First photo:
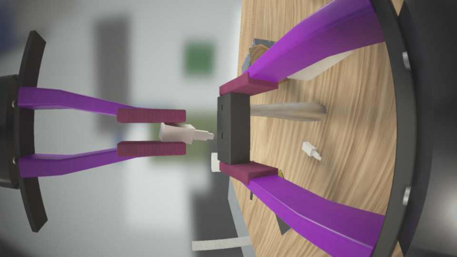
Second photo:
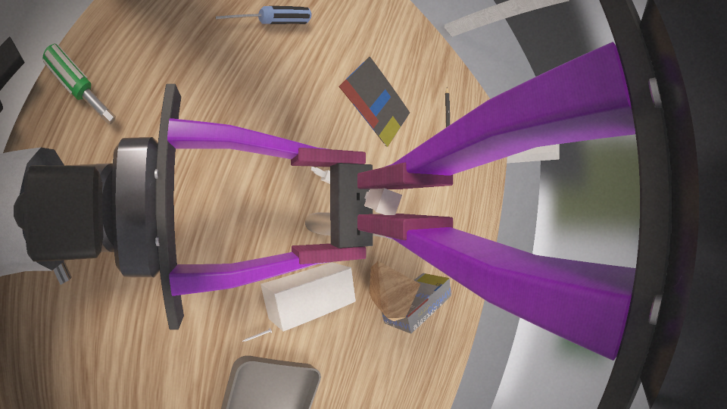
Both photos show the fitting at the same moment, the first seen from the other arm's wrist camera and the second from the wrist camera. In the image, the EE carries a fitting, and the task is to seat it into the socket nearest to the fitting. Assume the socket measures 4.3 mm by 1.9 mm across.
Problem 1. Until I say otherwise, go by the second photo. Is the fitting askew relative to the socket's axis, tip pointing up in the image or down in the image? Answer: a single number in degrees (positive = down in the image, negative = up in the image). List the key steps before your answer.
Tip at (366, 195)
30 mm back along its center line: (383, 201)
If it were straight, that would be at (393, 193)
The difference has a component of 6.8 px down in the image
At about 2.16 px/mm, that's 6.8 / 2.16 = 3.1 mm
Its tail end leans asin(3.1 / 30) = 6° that way, so its tip points up in the image
=> -6
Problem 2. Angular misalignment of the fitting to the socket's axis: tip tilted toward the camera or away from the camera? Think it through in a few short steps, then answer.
Tip at (366, 195)
30 mm back along its center line: (383, 201)
If it were straight, that would be at (393, 193)
The difference has a component of 9.9 px toward the camera
At about 1.88 px/mm, that's 9.9 / 1.88 = 5.3 mm
Its tail end leans asin(5.3 / 30) = 10° that way, so its tip points away from the camera
=> Away
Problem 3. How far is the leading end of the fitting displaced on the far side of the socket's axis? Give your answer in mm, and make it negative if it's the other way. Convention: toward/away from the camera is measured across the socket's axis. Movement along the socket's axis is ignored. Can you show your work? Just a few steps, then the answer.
The second photo: tip at (366, 195), socket at (358, 196)
The first photo: tip at (213, 136), socket at (222, 135)
Let g be the gap along the axis, d the offset away from the second photo's camera, and s the offset downward in the second photo
s ≈ -0.5 mm
In the second photo it looks 4.7 mm out along the axis: 0.4 g + 0.92 d = 4.7
In the first photo it looks 6.3 mm out along the axis: 0.91 g + 0.42 d = 6.3
Solving: g = 5.7 mm, d = 2.6 mm
=> 2.6
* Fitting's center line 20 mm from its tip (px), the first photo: (187, 133)
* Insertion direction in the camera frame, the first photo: [0.89, 0.00, 0.46]
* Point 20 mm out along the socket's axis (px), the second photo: (373, 195)
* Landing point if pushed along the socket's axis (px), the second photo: (362, 195)
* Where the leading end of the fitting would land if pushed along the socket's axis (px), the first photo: (220, 136)
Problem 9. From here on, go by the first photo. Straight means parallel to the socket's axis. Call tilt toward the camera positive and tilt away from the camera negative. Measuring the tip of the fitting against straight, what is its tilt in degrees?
-10°
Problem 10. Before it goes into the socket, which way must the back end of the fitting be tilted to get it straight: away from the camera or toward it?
The back end must be tilted 10° away from the camera.
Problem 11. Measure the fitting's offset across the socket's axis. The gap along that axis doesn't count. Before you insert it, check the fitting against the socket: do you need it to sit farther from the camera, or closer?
Closer
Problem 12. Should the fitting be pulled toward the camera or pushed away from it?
pulled
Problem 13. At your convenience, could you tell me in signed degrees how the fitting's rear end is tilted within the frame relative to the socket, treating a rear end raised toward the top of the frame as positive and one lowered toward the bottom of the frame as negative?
+6°
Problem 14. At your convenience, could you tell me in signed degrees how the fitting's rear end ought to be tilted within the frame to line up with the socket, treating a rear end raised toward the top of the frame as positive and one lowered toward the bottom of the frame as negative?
-6°
